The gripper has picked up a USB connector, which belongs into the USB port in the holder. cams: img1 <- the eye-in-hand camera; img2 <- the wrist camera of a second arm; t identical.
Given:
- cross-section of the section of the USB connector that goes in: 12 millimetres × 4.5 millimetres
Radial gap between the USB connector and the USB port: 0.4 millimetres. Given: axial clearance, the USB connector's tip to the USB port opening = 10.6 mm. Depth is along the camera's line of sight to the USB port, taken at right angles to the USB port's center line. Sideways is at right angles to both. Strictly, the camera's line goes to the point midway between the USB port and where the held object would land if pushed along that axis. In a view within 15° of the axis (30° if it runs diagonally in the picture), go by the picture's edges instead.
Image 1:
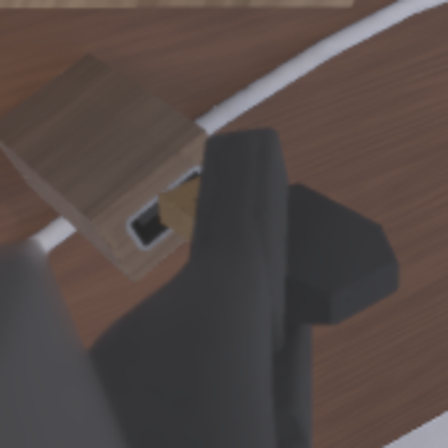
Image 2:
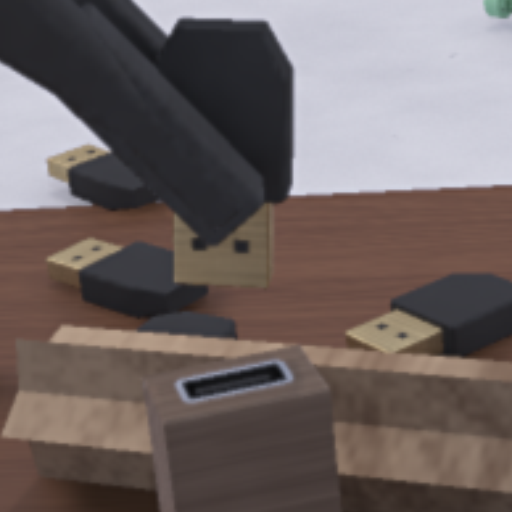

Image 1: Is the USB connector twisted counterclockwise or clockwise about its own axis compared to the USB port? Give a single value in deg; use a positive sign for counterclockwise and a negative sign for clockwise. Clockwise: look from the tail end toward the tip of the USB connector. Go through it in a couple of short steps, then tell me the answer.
Across its tip, its midline runs from (193, 178) to (196, 207)
Matched to the USB port, that would run from (188, 181) to (201, 204)
So it's rolled about 22° clockwise
=> -22
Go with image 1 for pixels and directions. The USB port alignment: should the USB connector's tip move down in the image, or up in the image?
down
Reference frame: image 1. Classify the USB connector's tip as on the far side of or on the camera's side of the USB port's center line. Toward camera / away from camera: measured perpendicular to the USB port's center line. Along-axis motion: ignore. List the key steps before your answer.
Image 1: tip at (195, 193), USB port at (170, 208)
Image 2: tip at (223, 279), USB port at (234, 381)
Let g be the gap along the axis, d the offset away from image 1's camera, and s the offset downward in image 1
s ≈ -3.8 mm
In image 1 it looks 1.2 mm out along the axis: 0.63 g + 0.78 d + 0.01 s = 1.2
In image 2 it looks 13.0 mm out along the axis: 0.89 g - 0.4 d - 0.21 s = 13.0
Solving: g = 10.6 mm, d = -7.0 mm
=> camera's side
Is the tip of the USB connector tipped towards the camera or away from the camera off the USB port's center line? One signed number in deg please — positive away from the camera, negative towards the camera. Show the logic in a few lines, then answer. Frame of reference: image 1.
Tip at (195, 193)
30 mm back along its center line: (345, 281)
If it were straight, that would be at (327, 291)
The difference has a component of 9.5 px away from the camera
At about 5.74 px/mm, that's 9.5 / 5.74 = 1.7 mm
Its tail end leans asin(1.7 / 30) = 3° that way, so its tip points towards the camera
=> -3
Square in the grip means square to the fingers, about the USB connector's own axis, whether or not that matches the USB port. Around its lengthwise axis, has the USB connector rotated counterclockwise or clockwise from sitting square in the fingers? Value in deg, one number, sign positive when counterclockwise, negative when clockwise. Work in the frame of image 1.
-10
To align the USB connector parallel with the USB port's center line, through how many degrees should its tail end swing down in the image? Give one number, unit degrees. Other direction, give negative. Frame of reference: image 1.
4
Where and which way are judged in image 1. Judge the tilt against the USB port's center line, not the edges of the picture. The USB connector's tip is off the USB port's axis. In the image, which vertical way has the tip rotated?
Down
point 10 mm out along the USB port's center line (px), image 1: (206, 236)
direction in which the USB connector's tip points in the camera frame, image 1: [-0.66, -0.39, 0.64]
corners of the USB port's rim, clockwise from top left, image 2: (180, 382), (277, 362), (288, 380), (189, 400)
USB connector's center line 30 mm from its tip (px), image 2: (221, 51)
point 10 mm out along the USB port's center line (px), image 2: (225, 309)
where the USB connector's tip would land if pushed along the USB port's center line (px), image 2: (232, 353)
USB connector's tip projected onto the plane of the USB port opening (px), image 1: (156, 164)
